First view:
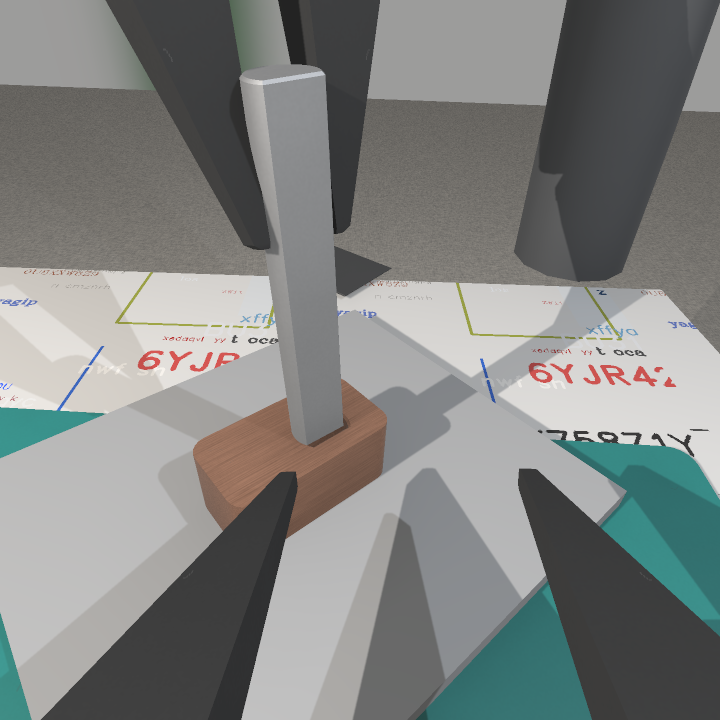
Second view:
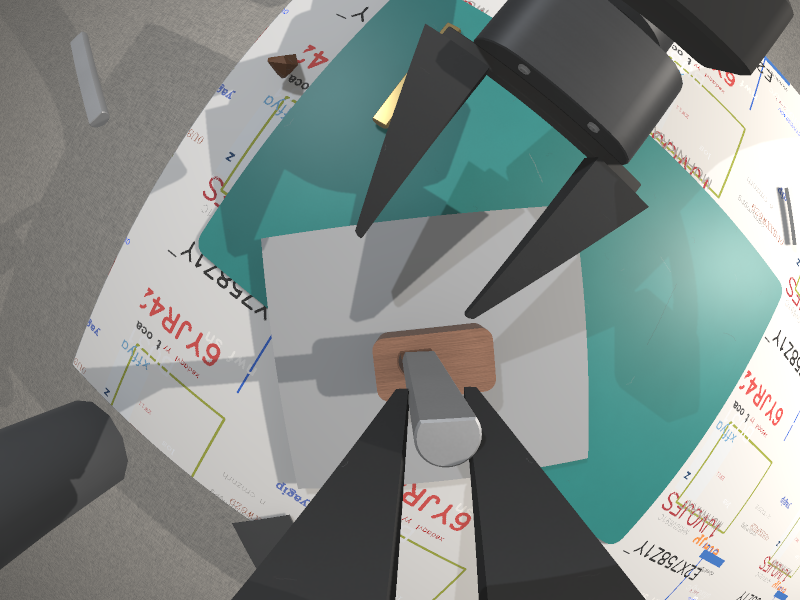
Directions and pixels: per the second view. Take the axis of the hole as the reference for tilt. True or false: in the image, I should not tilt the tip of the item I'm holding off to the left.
True

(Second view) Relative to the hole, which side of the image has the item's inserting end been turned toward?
Left

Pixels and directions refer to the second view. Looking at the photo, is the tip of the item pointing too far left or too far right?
It's pointing too far left.

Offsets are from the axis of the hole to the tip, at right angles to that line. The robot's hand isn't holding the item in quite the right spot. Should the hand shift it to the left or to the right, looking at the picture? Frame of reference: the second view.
It should shift it to the left.

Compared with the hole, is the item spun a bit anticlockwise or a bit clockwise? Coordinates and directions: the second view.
clockwise

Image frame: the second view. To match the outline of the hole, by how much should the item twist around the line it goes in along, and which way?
Anticlockwise, 4°.

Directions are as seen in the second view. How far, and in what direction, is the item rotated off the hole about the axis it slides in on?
4 degrees clockwise
